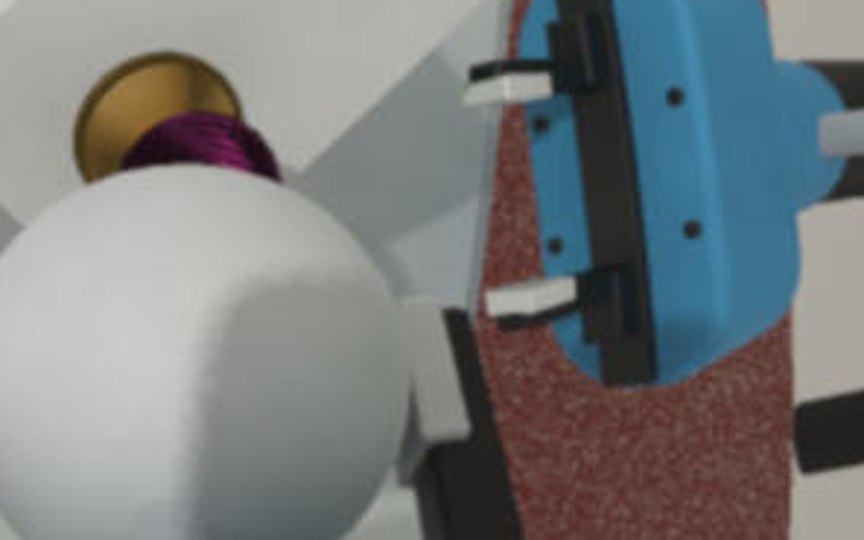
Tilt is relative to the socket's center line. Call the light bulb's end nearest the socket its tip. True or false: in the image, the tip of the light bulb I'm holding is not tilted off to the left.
True

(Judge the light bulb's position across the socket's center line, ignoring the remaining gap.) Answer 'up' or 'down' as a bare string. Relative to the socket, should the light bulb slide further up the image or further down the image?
down
